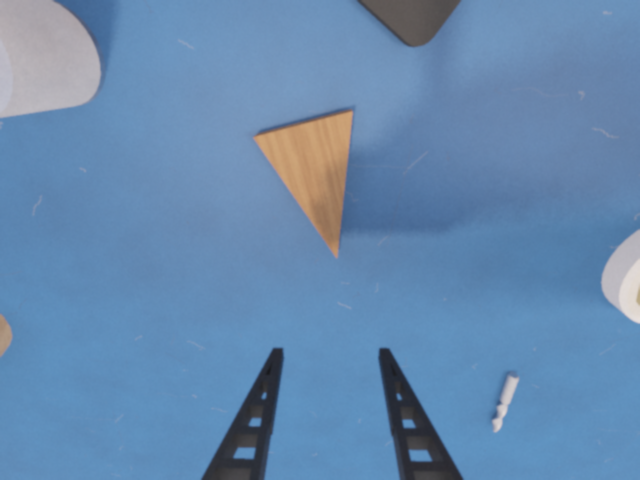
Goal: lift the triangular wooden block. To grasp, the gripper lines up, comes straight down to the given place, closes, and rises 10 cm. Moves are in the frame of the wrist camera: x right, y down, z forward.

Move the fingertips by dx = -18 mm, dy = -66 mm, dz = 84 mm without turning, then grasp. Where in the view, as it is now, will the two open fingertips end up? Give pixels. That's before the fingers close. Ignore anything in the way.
(271, 215) and (330, 215)

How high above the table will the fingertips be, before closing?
3 mm

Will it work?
No

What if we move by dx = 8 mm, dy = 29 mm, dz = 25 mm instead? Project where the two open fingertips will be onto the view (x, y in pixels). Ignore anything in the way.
(305, 392) and (385, 392)

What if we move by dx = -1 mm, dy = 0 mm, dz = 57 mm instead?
(292, 320) and (359, 320)
